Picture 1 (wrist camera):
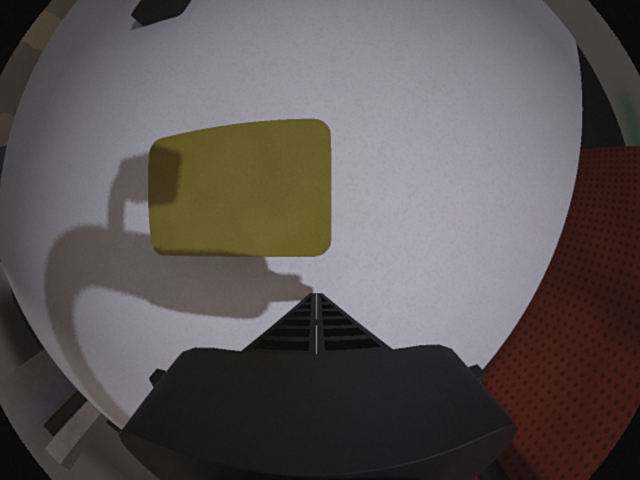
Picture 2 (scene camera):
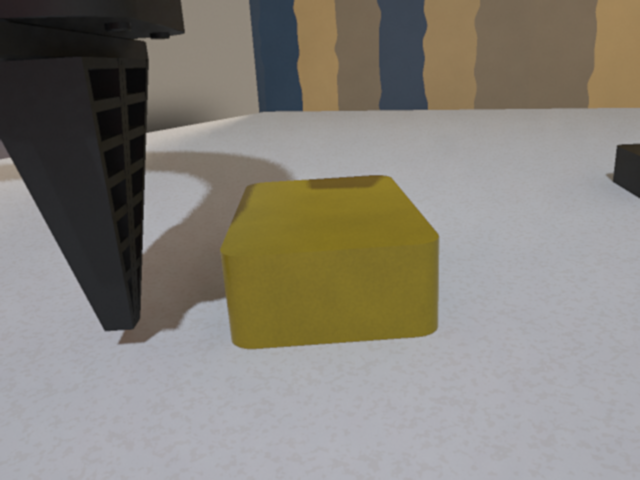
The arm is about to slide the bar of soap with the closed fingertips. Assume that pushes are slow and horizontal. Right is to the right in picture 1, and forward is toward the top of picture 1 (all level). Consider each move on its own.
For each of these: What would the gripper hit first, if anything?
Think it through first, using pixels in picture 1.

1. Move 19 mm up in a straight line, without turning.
Path of the gripper's tip: [316, 299] to [316, 317]
Height above the table: 7 mm to 26 mm
Nothing is in the way.
Answer: Nothing

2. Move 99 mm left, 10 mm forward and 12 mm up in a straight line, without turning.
Path of the gripper's tip: [316, 299] to [143, 281]
Height above the table: 7 mm to 19 mm
Nothing is in the way.
Answer: Nothing
